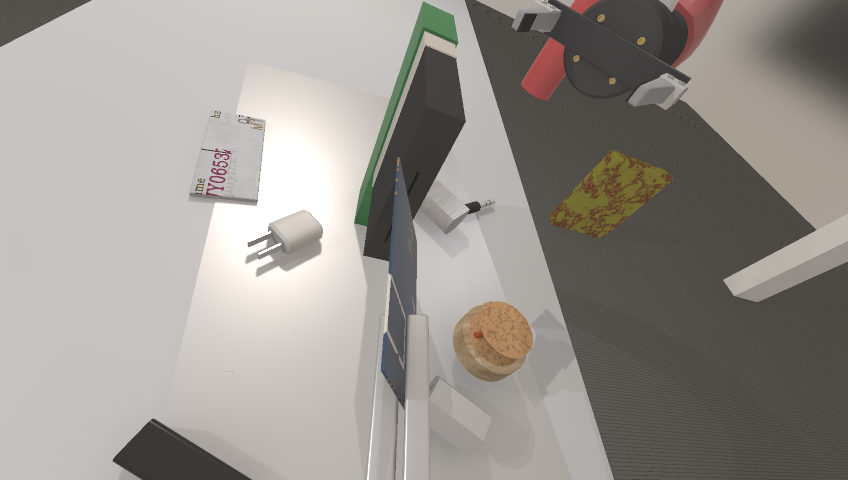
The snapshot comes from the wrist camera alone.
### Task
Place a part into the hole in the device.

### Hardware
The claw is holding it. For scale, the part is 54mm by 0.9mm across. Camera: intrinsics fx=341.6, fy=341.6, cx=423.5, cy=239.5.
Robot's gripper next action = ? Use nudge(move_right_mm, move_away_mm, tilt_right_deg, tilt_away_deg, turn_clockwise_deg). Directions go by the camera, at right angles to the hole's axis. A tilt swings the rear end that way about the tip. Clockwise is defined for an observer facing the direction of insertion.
nudge(-4.2, 16.0, 0, 0, 28)
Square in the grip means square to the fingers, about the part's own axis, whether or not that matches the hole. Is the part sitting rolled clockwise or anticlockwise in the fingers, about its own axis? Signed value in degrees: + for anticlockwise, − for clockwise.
8
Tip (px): (408, 205)
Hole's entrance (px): (399, 211)
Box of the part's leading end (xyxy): [398, 159, 416, 240]
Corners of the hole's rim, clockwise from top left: (416, 173), (419, 174), (386, 241), (383, 241)
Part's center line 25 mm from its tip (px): (407, 246)
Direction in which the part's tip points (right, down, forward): [0.00, -0.76, 0.65]
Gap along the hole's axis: 12 mm
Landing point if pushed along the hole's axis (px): (409, 188)
